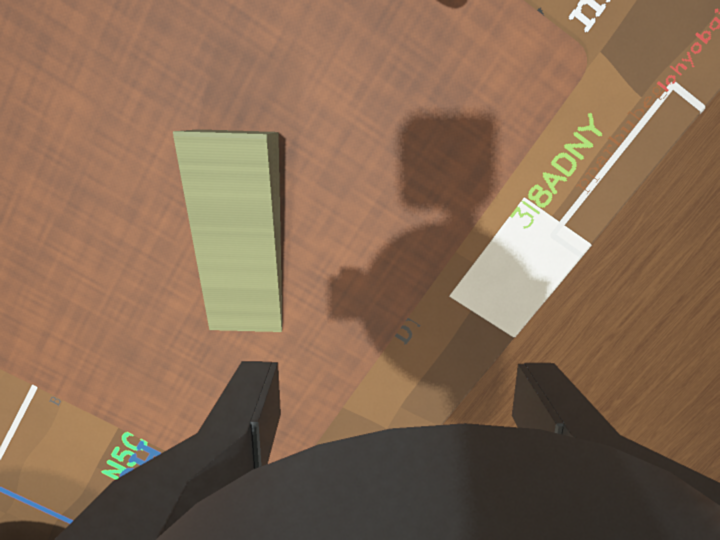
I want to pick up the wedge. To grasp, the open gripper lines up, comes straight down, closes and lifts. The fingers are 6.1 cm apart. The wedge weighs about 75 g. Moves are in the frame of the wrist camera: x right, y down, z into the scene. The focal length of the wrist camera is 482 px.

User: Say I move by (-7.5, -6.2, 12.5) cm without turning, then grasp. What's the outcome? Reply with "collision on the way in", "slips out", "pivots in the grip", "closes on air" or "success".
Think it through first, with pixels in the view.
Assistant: Open fingertips: (174, 209) and (292, 210)
Their height above the table: 0.6 cm
Way in: clear.
The fingers overlap it by 1.9 cm from their tips.
Width at the pads: 4.0 cm
Once gripped, the pads press on it head-on.
Weight: about 75 g
Center of mass: (236, 212), 0.0 cm horizontally from the middle of where it's gripped
The pads can hold that.
Answer: success

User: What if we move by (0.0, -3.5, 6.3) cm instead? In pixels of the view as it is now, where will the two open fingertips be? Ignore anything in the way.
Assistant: (306, 259) and (462, 259)

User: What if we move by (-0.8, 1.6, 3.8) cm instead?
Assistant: (275, 407) and (454, 408)
